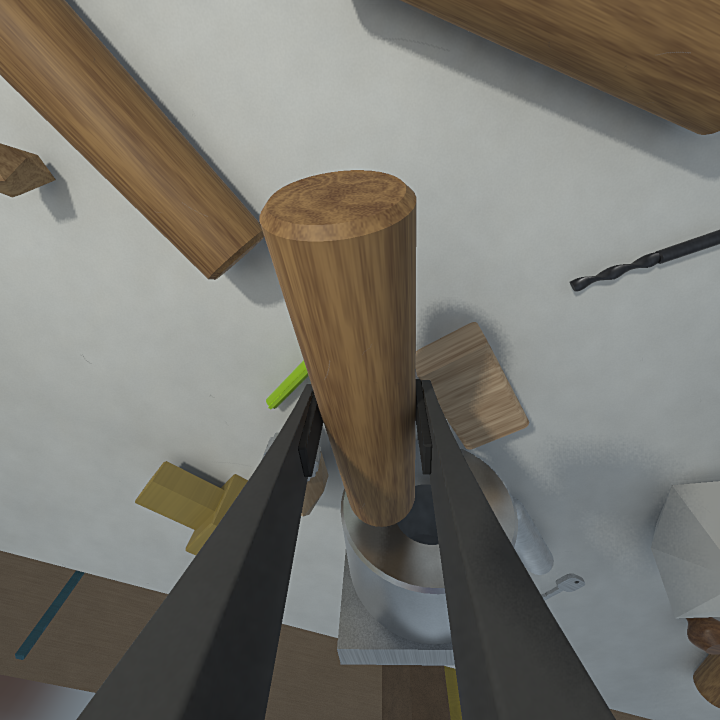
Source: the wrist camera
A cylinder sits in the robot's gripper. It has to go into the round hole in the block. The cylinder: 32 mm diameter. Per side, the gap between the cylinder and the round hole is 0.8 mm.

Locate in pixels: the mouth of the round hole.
(428, 512)
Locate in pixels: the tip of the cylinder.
(381, 493)
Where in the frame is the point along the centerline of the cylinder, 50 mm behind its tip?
(373, 436)
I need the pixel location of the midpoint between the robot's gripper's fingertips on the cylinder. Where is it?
(368, 393)
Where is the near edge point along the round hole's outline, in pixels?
(430, 545)
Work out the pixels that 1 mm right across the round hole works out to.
2.1
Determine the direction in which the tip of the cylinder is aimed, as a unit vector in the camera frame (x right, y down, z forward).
[0.09, 0.70, 0.70]
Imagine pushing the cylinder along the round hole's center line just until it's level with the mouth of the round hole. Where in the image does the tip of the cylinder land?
(382, 510)
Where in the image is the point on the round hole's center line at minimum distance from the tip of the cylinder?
(428, 494)
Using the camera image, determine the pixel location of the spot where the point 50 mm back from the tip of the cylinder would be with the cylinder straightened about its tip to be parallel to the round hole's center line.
(376, 411)
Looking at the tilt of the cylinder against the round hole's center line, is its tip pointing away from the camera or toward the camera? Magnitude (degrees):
away, 14.7°
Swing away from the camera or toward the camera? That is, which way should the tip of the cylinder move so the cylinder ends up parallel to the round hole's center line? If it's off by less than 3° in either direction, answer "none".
toward
